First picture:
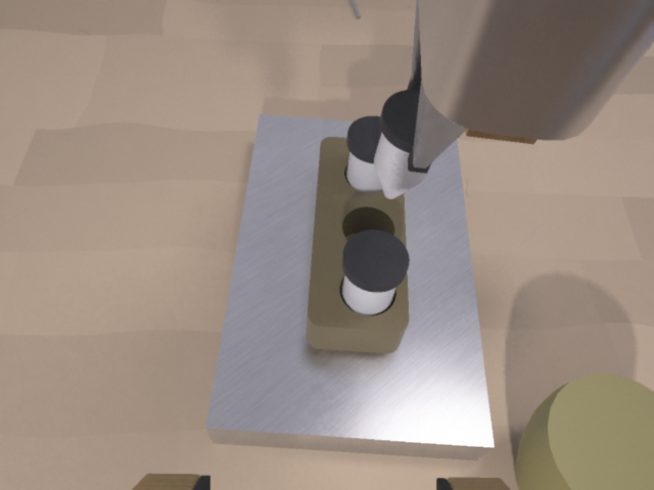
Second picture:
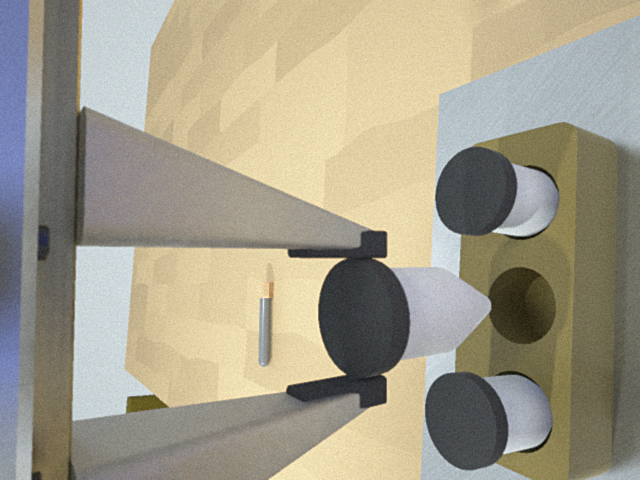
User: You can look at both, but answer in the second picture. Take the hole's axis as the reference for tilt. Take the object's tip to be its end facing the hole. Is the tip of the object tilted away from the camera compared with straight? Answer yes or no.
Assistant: yes

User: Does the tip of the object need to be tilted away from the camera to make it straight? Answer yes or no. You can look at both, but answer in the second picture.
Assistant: no

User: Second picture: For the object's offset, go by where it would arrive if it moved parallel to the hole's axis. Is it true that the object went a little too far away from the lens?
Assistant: No

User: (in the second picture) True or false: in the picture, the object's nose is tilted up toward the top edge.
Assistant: True
